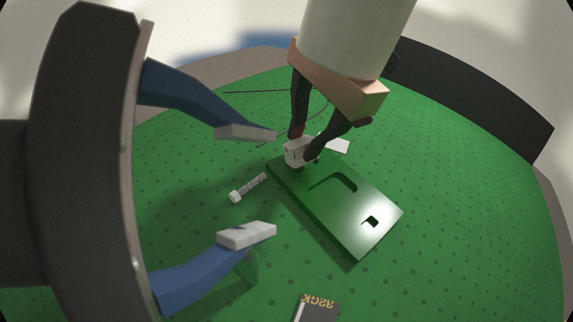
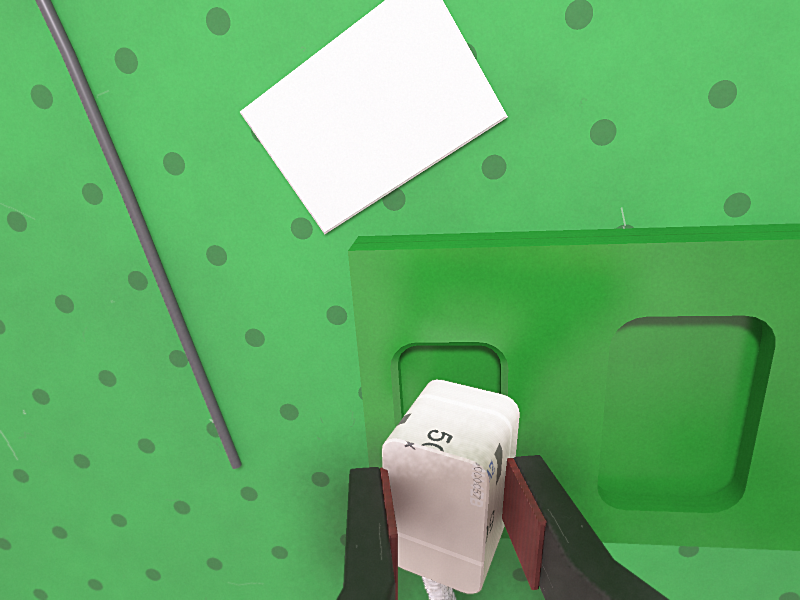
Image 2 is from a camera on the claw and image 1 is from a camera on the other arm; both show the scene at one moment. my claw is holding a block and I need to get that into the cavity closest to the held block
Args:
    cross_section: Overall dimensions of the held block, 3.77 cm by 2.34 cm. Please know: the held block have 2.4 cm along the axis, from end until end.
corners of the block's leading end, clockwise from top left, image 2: (427, 377), (519, 399), (508, 518), (426, 492)
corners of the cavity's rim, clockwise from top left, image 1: (282, 160), (307, 149), (320, 160), (295, 173)

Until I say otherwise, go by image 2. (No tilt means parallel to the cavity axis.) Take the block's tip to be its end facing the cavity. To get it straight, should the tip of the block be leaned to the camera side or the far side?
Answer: Lean it 3° to the far side.

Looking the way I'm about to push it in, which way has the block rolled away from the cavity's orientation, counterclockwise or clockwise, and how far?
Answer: Clockwise, 4°.

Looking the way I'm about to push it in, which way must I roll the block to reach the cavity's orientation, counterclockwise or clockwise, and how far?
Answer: Counterclockwise, 4°.

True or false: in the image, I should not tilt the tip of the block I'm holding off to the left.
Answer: False
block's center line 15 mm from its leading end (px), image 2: (447, 490)
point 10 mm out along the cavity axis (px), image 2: (448, 441)
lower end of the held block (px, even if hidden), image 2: (468, 449)

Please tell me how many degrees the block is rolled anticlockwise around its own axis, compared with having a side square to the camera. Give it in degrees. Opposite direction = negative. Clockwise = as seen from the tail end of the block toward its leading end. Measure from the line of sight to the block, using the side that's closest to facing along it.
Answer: 19
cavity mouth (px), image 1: (302, 160)
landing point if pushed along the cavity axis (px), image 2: (469, 432)
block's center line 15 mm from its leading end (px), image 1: (300, 148)
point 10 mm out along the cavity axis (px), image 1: (302, 154)
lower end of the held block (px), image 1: (302, 159)

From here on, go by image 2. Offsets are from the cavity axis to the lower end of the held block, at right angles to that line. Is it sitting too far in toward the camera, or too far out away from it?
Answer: Too far out away from it

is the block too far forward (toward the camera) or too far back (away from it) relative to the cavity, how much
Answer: too far back, 4 mm
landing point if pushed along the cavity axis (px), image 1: (301, 164)
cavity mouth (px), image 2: (450, 417)

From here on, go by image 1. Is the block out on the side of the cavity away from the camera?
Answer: No

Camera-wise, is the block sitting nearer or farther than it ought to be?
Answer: nearer
